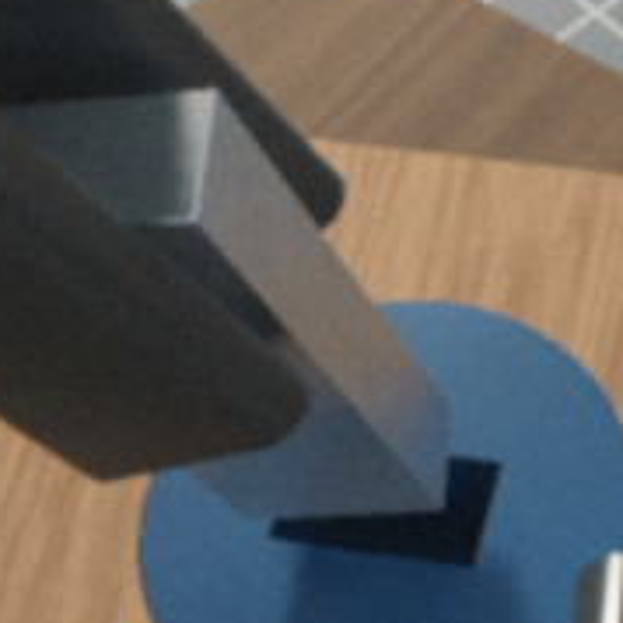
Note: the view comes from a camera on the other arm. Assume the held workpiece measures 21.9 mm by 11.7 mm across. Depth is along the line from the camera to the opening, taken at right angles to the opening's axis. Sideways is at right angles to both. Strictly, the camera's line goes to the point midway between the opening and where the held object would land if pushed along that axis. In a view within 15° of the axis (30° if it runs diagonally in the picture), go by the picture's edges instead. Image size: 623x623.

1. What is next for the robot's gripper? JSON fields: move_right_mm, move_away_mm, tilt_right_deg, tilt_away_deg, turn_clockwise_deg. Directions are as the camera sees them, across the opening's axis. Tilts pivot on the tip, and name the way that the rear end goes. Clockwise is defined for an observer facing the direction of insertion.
{"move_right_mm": 1.8, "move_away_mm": -1.4, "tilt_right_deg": 8, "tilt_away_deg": 2, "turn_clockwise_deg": 9}
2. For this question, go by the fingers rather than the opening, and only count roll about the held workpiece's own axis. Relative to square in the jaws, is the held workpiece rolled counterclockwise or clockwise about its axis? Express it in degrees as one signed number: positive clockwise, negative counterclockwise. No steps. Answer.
0
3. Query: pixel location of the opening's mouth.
(386, 500)
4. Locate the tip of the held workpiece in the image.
(349, 465)
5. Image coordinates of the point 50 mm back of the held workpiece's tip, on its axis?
(123, 222)
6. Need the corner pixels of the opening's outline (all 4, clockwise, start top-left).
(302, 435), (503, 462), (473, 568), (266, 538)
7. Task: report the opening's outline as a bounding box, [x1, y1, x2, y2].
[266, 435, 503, 568]
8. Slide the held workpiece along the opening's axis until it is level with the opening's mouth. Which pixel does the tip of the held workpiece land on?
(366, 497)
